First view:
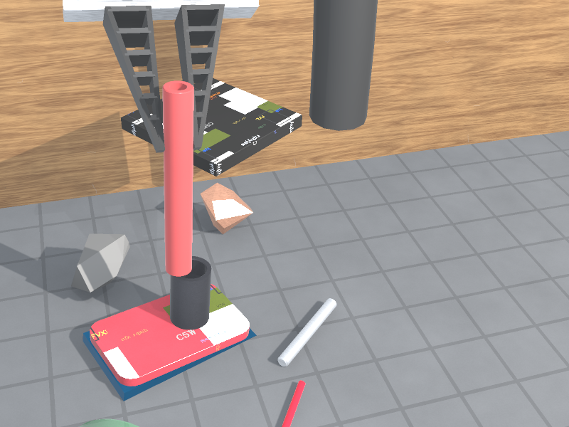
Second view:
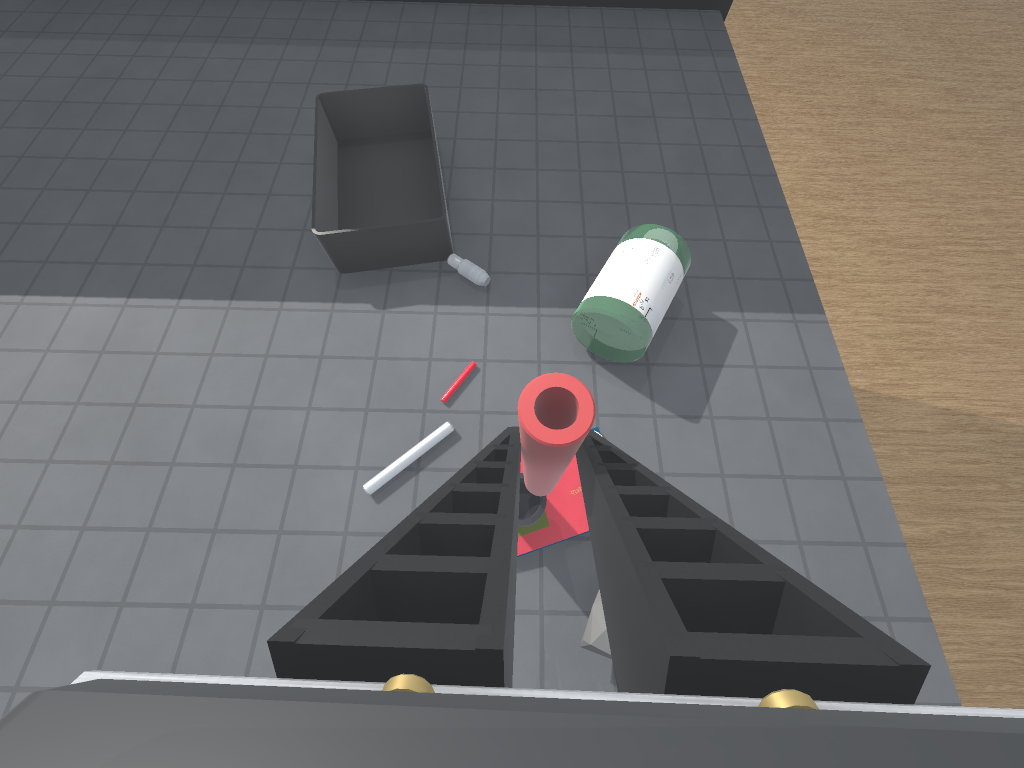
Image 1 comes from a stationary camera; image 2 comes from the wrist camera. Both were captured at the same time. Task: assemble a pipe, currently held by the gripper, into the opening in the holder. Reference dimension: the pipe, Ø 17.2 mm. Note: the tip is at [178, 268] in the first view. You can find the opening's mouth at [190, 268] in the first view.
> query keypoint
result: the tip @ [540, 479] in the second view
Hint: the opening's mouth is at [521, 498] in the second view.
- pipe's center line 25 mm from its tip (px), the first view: [178, 236]
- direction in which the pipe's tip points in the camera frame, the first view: [-0.08, 0.83, 0.55]
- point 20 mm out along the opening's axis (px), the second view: [520, 495]
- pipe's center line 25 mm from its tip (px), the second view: [541, 472]
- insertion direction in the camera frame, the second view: [0.05, 0.36, 0.93]
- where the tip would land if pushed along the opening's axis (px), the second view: [540, 481]
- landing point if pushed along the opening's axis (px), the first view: [178, 278]
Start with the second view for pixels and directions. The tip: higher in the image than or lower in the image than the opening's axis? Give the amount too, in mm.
9.0 mm higher
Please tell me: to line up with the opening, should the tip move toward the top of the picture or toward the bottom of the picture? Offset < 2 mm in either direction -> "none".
down
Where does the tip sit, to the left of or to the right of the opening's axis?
right
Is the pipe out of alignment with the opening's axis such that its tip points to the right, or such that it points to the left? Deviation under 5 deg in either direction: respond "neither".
neither
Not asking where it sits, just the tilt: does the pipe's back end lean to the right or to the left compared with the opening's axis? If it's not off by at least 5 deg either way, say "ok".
ok
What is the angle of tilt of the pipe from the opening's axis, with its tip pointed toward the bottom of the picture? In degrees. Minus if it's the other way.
0
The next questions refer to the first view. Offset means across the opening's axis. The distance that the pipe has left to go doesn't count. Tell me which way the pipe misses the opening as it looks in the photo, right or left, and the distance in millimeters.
Left, 8.1 millimeters
